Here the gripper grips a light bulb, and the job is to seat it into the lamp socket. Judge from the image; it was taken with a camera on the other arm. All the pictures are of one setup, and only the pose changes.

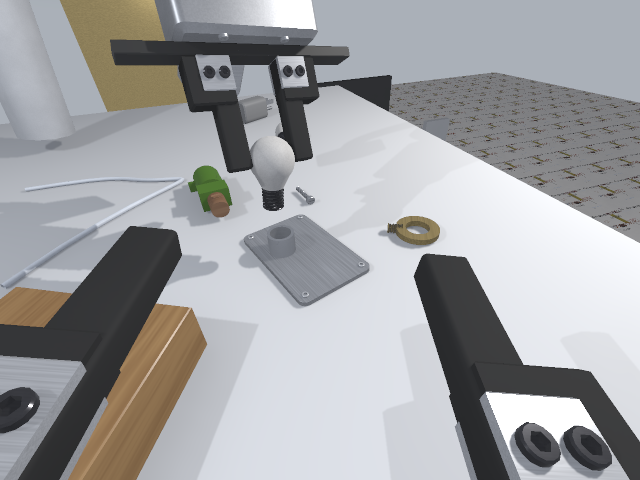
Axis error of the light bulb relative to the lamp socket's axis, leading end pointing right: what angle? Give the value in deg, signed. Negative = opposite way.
-5.6
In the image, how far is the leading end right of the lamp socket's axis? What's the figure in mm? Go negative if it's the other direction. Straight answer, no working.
-2.2
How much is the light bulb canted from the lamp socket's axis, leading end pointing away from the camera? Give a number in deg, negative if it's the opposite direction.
-2.8
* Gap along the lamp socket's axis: 22.0 mm

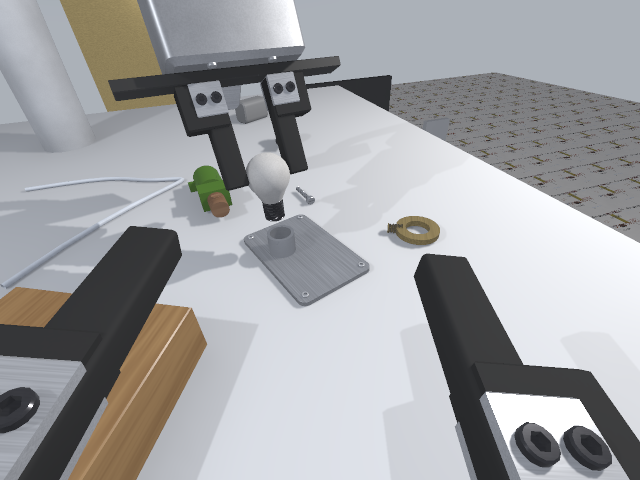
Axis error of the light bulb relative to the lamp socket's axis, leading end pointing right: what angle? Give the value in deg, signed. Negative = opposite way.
1.6
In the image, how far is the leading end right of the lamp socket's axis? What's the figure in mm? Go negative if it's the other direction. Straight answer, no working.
-2.0
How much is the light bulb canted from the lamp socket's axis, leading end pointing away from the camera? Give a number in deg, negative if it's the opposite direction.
1.6
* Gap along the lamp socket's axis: 11.3 mm

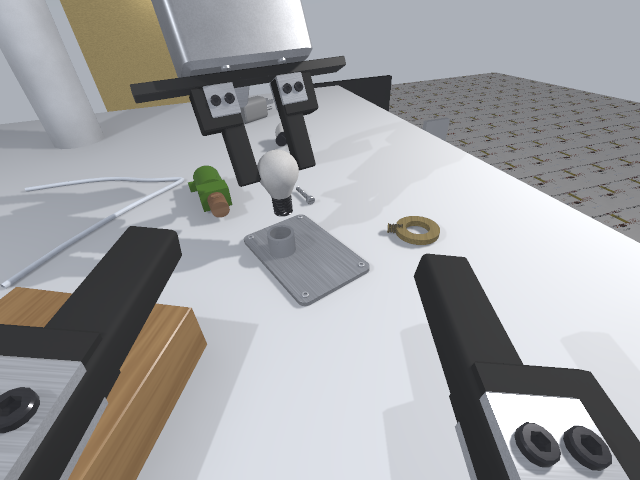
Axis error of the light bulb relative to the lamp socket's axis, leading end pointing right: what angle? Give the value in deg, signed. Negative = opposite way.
0.9
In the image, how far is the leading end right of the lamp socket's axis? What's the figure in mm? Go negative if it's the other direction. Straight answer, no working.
4.0
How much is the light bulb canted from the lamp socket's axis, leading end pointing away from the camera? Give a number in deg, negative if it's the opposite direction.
-0.7
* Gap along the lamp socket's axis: 8.5 mm

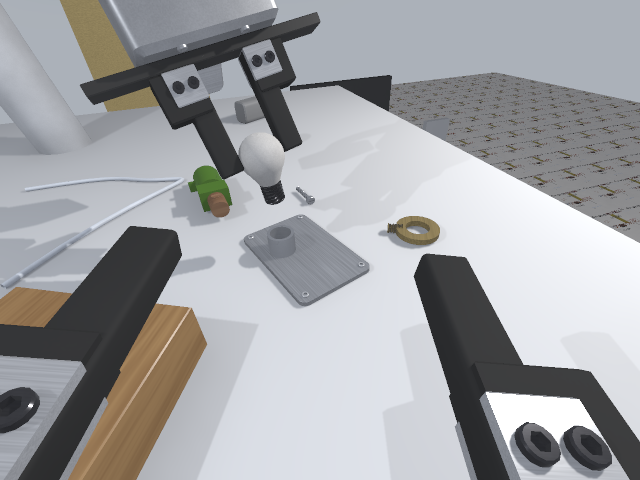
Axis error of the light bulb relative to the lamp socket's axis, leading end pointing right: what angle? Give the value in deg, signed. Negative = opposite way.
8.4
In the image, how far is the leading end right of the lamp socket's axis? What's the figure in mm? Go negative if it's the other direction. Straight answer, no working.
-0.3
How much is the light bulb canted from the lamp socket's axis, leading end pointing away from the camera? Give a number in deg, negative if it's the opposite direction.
3.2
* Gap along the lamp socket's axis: 23.9 mm

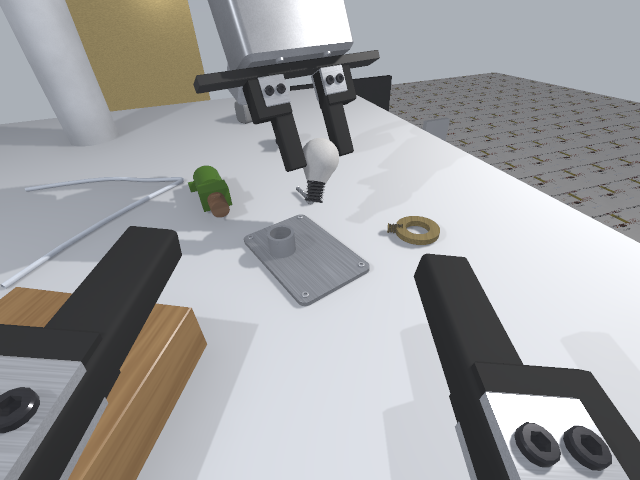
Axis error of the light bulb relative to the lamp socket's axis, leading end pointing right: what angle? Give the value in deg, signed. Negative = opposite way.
-13.1
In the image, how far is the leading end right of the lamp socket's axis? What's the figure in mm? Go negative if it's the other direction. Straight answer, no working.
25.3
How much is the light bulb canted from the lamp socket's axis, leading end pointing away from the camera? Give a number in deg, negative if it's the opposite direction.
-31.0
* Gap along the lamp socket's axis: 12.7 mm

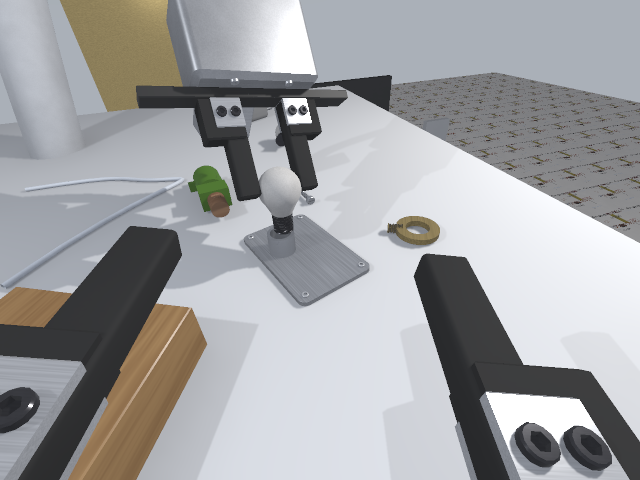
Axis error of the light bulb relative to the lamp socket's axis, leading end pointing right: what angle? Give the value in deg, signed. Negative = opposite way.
-0.9
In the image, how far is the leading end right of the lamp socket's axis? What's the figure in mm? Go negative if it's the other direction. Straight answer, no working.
2.6
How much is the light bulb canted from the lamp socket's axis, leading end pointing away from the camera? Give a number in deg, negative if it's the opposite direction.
0.2
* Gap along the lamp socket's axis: 3.4 mm

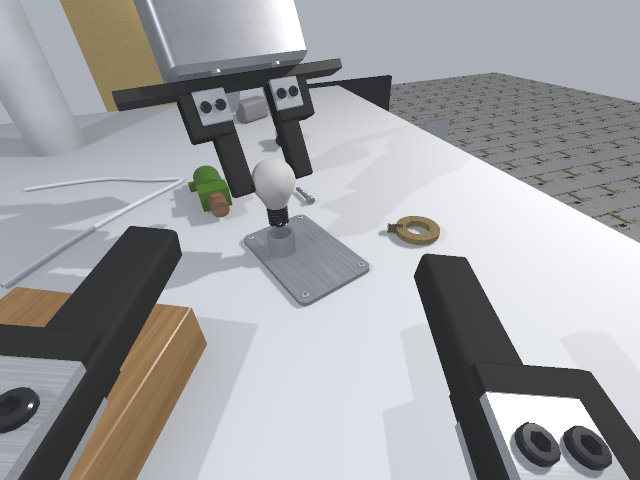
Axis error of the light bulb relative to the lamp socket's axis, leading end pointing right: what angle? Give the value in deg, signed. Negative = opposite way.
0.0
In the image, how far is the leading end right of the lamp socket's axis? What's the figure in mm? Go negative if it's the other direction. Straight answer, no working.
0.0
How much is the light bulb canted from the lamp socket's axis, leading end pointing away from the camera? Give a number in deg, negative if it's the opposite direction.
0.0
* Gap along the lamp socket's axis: 8.7 mm

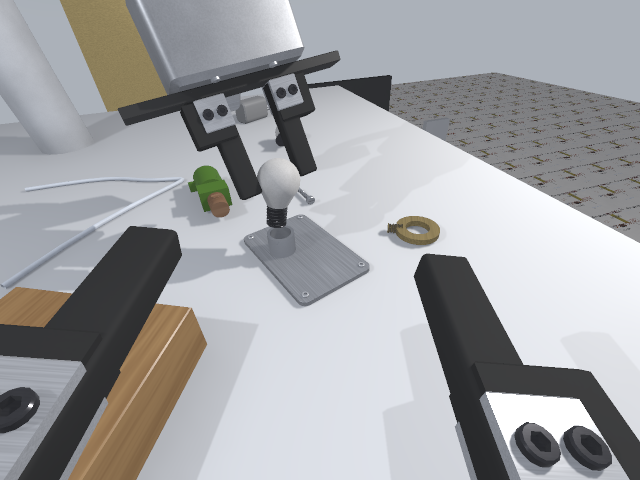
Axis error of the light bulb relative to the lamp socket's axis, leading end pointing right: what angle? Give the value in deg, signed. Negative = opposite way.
-10.0
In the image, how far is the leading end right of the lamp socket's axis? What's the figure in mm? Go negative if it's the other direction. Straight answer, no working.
-1.9
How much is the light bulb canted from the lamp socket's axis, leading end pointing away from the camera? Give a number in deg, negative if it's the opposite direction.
-6.5
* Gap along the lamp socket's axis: 7.4 mm
